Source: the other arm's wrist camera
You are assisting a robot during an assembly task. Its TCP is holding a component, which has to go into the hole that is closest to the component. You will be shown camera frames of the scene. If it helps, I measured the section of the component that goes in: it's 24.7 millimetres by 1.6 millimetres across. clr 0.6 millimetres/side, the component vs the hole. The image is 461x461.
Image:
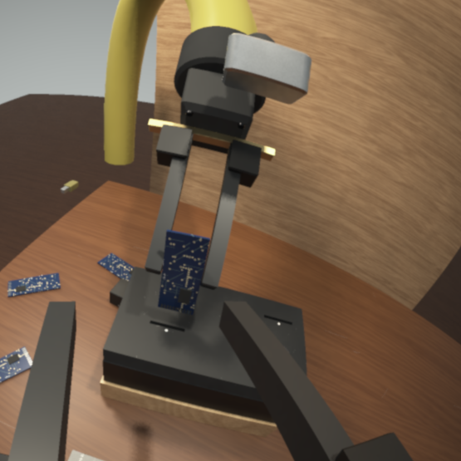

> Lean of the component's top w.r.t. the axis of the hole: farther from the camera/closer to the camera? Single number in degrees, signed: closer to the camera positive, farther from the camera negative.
-4
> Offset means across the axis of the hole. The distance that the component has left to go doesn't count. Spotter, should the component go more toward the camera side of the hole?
Yes
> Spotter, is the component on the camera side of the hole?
No
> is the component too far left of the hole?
no
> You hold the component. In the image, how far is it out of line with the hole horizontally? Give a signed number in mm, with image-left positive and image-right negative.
-2.7 mm
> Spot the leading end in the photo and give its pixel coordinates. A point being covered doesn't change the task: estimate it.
(175, 310)
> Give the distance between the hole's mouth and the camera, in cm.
22.3 cm
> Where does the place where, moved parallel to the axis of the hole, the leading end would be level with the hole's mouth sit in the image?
(172, 323)
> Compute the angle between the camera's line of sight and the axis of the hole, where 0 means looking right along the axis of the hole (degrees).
37°
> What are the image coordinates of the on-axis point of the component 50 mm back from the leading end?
(185, 250)
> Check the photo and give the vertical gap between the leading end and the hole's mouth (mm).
15.0 mm
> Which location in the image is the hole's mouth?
(167, 326)
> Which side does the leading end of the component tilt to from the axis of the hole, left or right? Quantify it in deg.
Right, 2°
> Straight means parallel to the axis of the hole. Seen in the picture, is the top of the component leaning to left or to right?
left
